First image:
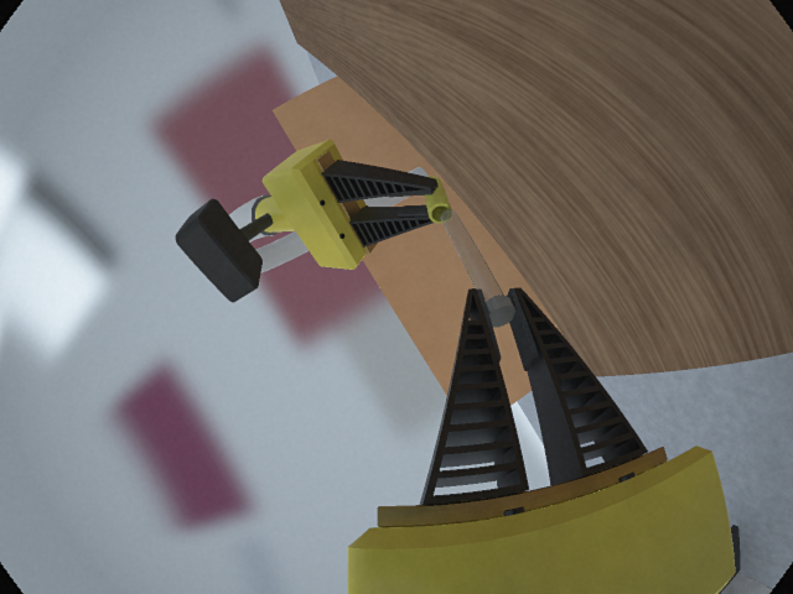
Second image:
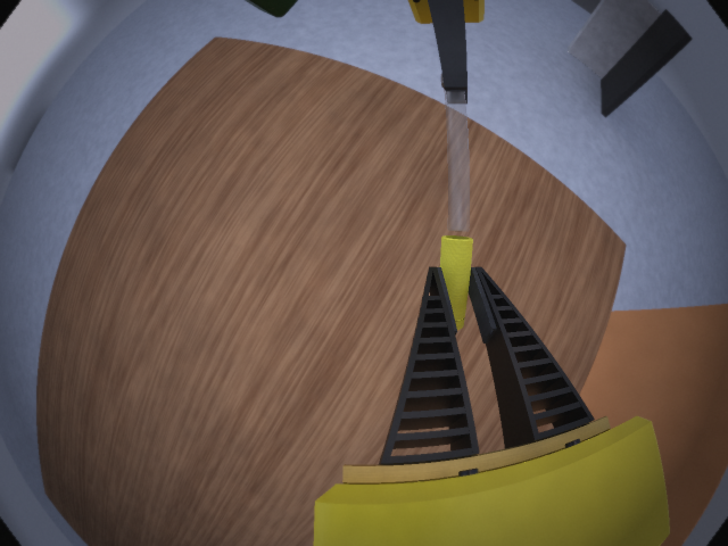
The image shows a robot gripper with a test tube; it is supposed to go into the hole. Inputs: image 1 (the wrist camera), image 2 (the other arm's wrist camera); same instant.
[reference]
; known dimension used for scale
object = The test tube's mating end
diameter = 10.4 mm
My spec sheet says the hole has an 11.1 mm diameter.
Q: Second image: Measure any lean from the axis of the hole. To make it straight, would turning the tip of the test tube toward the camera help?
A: No
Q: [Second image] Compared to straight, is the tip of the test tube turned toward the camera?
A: Yes
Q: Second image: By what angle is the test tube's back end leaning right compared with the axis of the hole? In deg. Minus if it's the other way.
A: -1
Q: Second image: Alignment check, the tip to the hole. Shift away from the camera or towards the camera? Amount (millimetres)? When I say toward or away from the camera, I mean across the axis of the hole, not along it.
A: towards, 4.6 mm
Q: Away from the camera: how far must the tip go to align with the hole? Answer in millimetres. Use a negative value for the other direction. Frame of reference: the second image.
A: -4.6
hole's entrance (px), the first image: [440, 213]
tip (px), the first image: [448, 216]
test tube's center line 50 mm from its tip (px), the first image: [476, 267]
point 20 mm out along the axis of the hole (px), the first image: [445, 231]
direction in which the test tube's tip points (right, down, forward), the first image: [-0.13, -0.69, 0.71]
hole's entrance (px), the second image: [457, 237]
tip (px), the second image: [458, 231]
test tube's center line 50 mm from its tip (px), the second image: [457, 130]
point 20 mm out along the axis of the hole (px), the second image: [459, 193]
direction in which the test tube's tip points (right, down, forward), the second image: [-0.02, 0.99, 0.15]
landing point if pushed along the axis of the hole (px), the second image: [458, 236]
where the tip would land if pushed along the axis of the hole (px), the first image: [447, 214]
